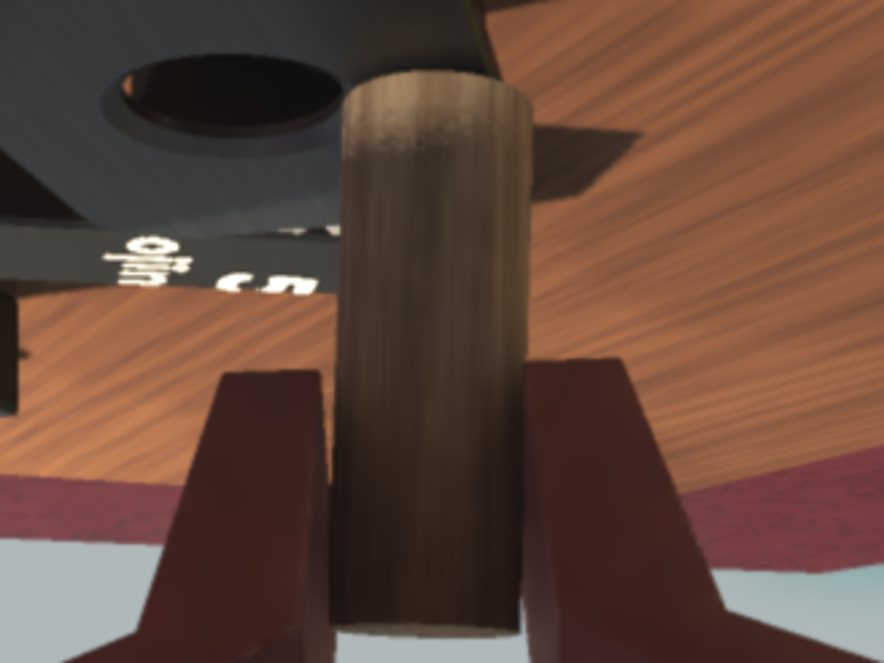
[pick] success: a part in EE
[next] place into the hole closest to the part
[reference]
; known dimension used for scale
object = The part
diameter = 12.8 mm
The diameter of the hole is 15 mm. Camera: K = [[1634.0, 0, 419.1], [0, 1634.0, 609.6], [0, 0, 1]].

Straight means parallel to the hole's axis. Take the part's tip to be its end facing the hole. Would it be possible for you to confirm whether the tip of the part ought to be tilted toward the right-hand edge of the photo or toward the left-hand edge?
It ought to be tilted toward the left-hand edge.

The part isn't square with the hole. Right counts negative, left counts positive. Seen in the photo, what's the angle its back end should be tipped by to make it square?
-3°

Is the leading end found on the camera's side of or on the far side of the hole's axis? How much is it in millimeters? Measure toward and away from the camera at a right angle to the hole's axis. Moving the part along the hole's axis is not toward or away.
0.9 mm to the camera's side
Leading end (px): [438, 110]
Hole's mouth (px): [234, 110]
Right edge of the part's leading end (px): [532, 114]
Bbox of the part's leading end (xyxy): [343, 71, 533, 144]
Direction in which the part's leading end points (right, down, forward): [0.03, -1.00, 0.08]
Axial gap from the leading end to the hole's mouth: 0.5 mm
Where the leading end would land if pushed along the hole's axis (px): [438, 102]
